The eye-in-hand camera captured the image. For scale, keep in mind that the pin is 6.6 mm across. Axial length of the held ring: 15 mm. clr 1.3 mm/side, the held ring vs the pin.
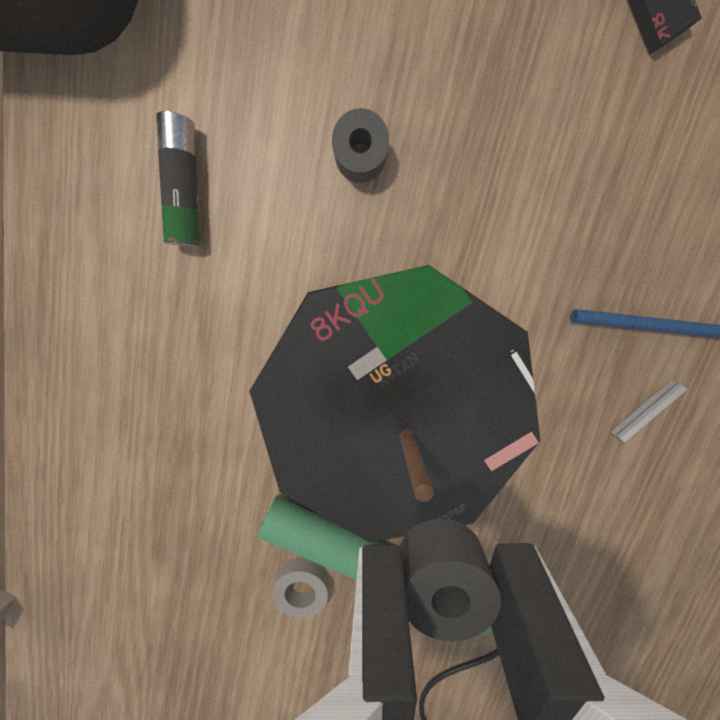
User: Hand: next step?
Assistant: Swing the held ring's back end 3° right, pivoting on its leading end. Move the held ring 3.8 mm to the near side. Then guide it straight on.
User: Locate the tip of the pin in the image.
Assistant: (424, 495)
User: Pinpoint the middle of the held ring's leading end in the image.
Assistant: (440, 554)
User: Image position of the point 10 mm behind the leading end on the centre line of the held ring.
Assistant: (447, 585)
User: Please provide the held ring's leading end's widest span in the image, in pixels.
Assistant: 83
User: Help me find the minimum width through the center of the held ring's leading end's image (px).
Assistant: 70
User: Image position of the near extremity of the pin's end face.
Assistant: (423, 490)
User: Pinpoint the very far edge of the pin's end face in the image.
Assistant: (426, 500)
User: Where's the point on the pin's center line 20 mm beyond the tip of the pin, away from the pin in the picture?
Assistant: (437, 537)
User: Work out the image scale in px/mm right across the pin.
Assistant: 2.9
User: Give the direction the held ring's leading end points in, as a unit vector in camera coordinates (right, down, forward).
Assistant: [0.06, -0.21, 0.98]
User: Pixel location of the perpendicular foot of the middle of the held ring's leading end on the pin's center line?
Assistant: (438, 542)
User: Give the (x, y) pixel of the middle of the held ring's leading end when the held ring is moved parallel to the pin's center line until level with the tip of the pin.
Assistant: (426, 505)
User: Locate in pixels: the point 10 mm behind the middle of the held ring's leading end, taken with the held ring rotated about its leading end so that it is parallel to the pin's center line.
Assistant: (449, 584)
